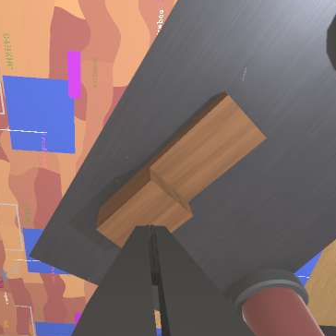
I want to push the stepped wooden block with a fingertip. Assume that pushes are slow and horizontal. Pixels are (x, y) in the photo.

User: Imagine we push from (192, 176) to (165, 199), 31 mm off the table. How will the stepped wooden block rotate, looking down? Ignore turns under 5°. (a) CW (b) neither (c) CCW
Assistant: b
